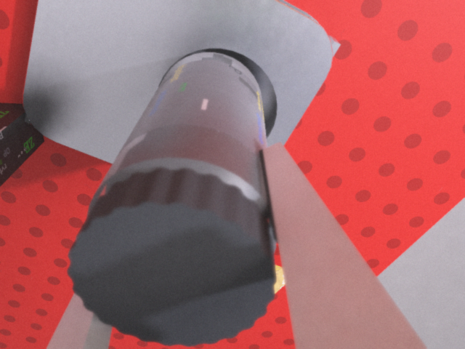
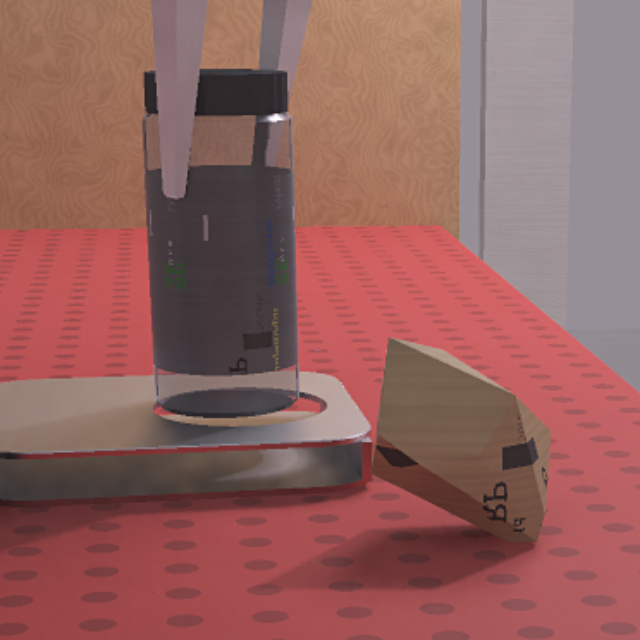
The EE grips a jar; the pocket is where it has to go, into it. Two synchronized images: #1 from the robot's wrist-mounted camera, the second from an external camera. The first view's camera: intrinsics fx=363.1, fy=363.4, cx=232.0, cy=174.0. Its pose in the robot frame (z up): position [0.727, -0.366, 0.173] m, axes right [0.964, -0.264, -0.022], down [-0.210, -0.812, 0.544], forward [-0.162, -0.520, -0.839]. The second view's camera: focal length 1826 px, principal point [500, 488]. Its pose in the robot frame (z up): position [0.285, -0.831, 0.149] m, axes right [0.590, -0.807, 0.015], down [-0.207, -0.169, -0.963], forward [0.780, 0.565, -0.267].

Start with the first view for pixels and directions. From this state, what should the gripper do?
It's lined up and straight, so push it straight in.
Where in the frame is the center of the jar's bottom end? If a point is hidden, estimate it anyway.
[211, 103]
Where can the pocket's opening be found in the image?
[216, 110]
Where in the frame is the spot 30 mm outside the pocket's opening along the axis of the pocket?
[211, 140]
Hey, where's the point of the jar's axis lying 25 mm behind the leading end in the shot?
[206, 126]
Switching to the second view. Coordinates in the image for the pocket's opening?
[240, 405]
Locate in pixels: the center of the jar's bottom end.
[228, 403]
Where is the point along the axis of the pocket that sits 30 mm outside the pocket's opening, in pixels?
[238, 313]
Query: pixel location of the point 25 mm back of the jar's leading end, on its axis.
[225, 326]
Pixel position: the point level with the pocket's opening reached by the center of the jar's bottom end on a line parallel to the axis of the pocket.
[228, 404]
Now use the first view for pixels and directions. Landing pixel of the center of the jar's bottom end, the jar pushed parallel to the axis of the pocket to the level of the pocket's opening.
[211, 102]
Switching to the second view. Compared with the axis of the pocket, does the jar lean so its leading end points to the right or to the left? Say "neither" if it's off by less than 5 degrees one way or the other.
neither
